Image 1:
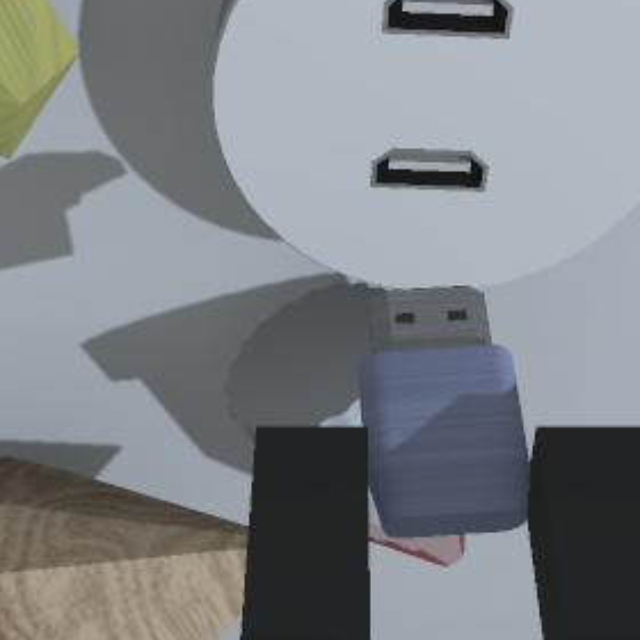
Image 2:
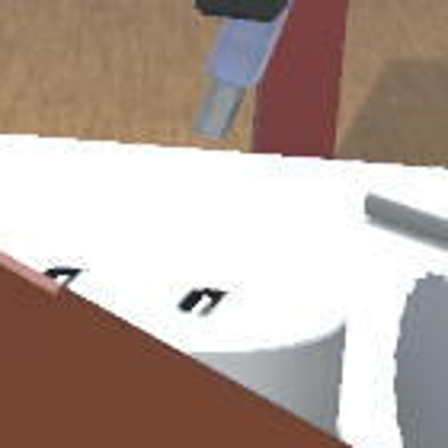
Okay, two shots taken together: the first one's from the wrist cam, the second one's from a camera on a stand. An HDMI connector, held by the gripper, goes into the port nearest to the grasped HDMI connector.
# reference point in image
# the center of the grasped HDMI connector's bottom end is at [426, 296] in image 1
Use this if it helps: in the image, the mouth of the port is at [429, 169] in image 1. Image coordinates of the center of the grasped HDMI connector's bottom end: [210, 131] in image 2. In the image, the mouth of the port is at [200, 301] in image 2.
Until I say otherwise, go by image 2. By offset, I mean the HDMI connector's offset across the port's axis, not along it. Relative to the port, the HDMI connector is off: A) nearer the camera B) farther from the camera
A
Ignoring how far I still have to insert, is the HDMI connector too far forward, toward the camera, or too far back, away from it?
It's too far forward.
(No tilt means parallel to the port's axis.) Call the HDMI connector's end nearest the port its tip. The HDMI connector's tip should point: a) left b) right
b
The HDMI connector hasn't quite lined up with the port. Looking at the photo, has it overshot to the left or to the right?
It has overshot to the left.
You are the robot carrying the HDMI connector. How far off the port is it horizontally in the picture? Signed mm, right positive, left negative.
-0.7 mm
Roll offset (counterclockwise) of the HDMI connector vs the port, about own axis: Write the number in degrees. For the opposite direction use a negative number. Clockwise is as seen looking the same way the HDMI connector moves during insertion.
+3
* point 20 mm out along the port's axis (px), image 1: [437, 261]
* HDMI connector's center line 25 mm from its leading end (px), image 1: [450, 486]
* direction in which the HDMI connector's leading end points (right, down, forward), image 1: [-0.07, -0.88, 0.47]
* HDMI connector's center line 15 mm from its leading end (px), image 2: [247, 40]
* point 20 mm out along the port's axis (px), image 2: [211, 175]
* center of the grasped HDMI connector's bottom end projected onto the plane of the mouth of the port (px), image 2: [195, 303]
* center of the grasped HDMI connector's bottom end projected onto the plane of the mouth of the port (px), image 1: [416, 167]
